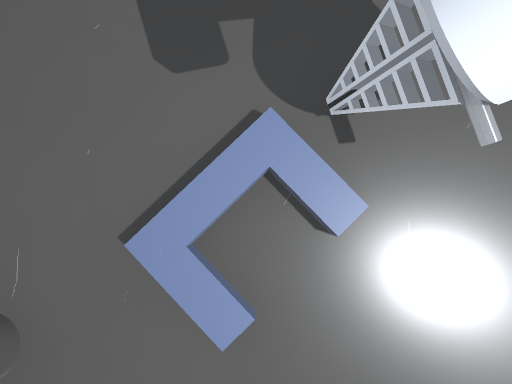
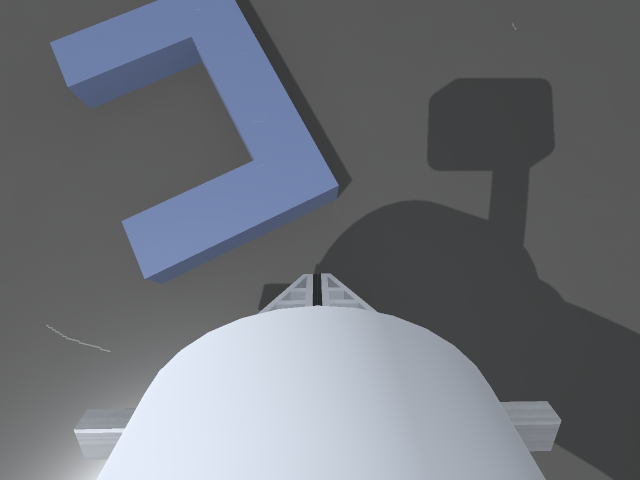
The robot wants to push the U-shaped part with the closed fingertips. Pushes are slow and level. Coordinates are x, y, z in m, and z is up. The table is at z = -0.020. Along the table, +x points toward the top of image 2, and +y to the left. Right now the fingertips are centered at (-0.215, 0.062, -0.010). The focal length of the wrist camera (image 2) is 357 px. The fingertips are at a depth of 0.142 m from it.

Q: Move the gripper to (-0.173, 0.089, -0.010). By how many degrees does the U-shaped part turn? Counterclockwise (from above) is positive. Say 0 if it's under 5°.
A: 0

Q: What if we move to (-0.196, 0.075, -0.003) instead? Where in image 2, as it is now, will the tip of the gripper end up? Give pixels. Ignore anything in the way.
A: (283, 226)

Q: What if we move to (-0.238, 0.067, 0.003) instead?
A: (302, 341)

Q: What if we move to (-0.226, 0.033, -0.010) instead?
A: (392, 306)
